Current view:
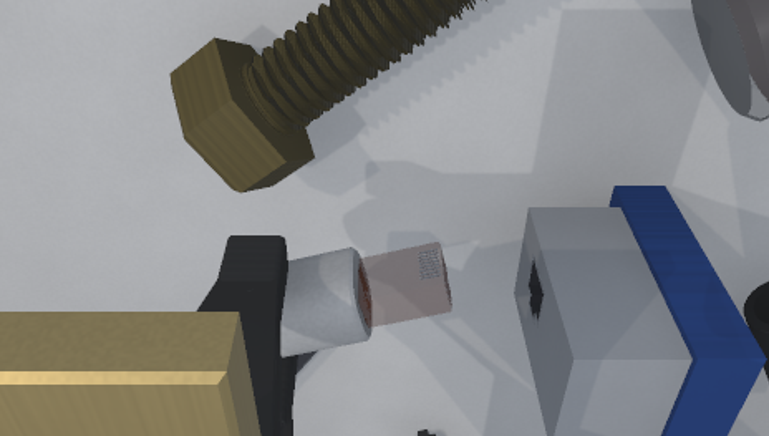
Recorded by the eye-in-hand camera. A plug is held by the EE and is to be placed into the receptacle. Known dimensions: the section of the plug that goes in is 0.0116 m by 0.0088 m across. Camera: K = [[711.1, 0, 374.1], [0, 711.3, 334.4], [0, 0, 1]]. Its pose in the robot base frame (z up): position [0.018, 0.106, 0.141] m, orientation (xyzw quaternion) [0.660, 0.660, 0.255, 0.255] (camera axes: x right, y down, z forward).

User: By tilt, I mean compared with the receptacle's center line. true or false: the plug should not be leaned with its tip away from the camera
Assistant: false
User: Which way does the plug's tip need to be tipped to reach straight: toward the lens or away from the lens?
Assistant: Away from the lens, by 10°.
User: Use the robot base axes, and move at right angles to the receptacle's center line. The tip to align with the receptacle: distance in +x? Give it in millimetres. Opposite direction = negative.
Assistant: 17.7
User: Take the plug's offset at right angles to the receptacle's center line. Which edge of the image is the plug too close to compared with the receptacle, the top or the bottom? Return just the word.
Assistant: top
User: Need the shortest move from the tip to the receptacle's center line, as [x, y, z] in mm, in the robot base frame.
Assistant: [17.7, 0.0, -18.4]
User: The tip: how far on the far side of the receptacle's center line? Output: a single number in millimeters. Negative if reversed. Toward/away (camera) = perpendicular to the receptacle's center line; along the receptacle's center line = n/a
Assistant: -25.4
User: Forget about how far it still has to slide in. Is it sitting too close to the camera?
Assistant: Yes
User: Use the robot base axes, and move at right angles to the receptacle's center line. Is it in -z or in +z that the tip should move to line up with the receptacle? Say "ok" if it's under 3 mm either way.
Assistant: -z
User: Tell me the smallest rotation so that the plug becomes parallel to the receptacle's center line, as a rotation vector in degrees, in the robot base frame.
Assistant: [0, 0, -15]
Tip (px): [445, 275]
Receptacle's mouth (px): [535, 289]
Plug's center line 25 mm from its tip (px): [309, 304]
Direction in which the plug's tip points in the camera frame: [0.97, -0.19, -0.18]
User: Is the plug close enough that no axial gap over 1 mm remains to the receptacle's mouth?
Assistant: No
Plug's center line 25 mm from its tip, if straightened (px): [302, 275]
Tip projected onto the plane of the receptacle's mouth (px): [569, 275]
